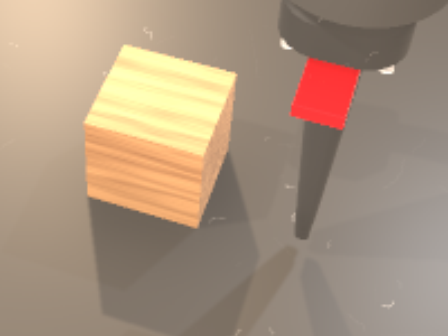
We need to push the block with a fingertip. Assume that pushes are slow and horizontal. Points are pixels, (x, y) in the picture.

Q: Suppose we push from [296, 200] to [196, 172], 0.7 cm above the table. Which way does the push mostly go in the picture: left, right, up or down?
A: left

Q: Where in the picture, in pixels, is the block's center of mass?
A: [160, 136]

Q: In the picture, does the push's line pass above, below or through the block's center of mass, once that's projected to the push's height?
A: Through it

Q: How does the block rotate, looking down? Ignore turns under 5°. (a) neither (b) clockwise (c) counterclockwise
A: a
